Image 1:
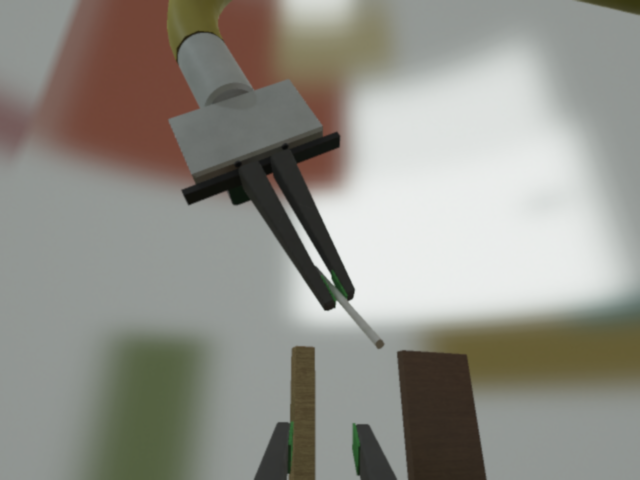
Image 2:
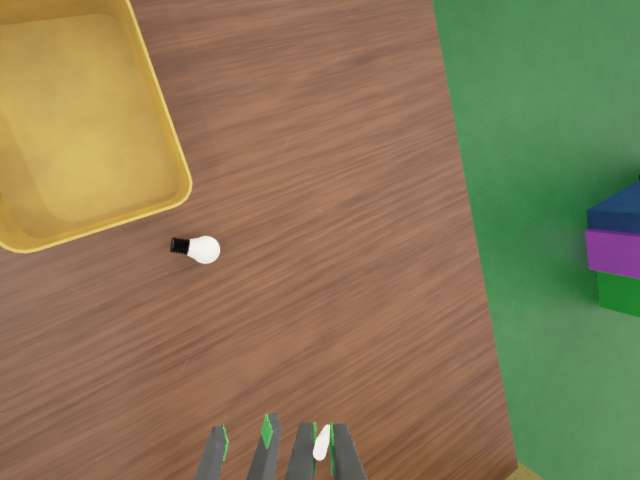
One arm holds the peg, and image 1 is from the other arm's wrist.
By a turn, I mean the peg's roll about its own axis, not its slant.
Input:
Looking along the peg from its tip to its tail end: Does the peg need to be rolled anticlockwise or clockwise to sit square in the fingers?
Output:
Clockwise
